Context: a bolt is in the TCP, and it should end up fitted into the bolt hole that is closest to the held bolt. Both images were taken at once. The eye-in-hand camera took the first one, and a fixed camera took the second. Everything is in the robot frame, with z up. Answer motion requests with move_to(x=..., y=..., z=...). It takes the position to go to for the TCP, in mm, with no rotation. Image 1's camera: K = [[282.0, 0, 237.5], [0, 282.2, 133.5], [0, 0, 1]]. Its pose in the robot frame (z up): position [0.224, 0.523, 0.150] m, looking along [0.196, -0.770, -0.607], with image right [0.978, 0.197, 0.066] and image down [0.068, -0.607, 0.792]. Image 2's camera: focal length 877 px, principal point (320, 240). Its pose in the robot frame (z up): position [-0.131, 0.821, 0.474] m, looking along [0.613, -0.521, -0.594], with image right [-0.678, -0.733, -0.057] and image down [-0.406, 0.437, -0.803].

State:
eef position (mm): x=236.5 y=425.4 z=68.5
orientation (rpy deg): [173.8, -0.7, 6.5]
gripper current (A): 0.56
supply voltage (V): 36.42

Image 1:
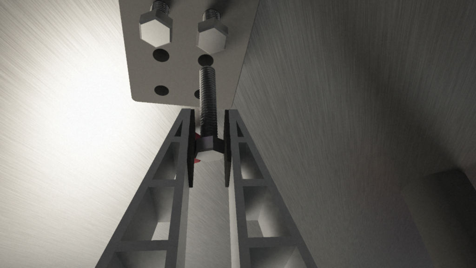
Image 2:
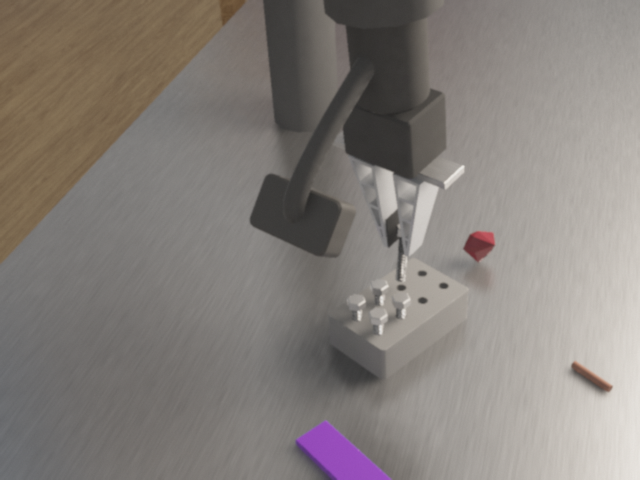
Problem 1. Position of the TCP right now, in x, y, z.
x=236.5 y=425.4 z=68.5
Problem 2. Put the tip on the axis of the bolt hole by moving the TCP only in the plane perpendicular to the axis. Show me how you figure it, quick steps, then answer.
Now at x=236.5 y=425.4 z=68.5
Move by x=-0.8 y=-0.2 z=0.0
x: 236.5 - 0.8 = 235.7
y: 425.4 - 0.2 = 425.2
z: 68.5 + 0.0 = 68.5
Answer: move_to(x=235.7, y=425.2, z=68.5)
